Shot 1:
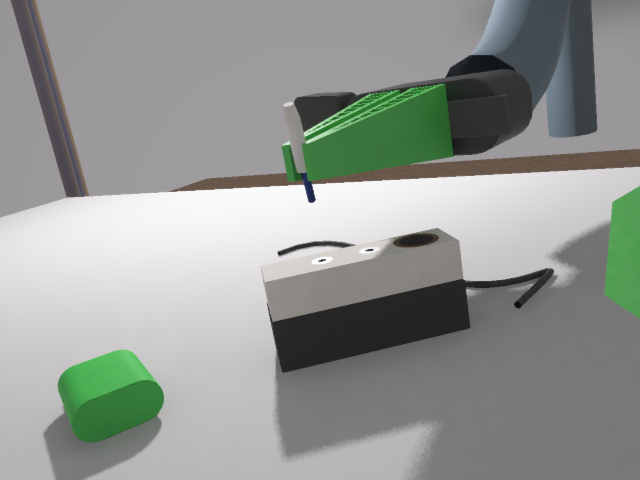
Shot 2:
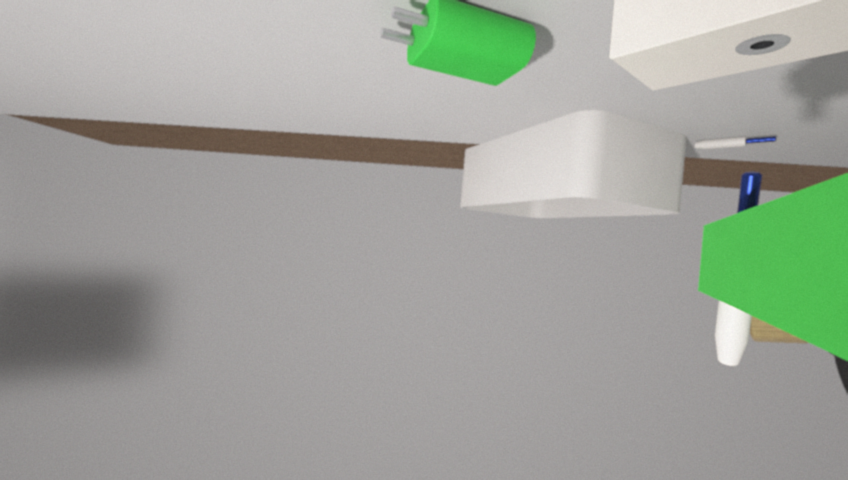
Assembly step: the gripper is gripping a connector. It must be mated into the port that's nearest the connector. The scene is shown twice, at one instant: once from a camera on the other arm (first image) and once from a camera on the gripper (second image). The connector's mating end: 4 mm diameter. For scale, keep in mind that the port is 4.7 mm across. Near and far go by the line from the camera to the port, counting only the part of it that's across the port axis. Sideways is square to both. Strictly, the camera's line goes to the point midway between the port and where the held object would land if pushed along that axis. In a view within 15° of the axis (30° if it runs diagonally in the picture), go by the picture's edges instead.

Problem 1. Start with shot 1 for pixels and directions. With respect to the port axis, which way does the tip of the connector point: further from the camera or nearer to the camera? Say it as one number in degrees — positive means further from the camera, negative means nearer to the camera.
18

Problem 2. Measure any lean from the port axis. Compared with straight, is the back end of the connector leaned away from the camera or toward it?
Toward the camera

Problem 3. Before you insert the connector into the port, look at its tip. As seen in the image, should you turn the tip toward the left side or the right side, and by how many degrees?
The left side, 3 degrees
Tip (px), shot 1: [312, 201]
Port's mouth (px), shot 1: [322, 260]
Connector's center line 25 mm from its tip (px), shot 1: [301, 156]
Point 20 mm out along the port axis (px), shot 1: [315, 222]
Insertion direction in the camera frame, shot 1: [0.17, 0.95, 0.26]
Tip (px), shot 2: [752, 172]
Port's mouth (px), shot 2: [762, 45]
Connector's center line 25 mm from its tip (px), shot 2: [739, 271]
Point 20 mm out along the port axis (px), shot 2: [754, 128]
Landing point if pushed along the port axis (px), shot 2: [763, 45]
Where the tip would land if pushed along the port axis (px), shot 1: [322, 260]

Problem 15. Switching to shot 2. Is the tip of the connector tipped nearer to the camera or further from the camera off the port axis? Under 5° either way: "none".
Nearer

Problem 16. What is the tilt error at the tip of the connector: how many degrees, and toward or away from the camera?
18° toward the camera
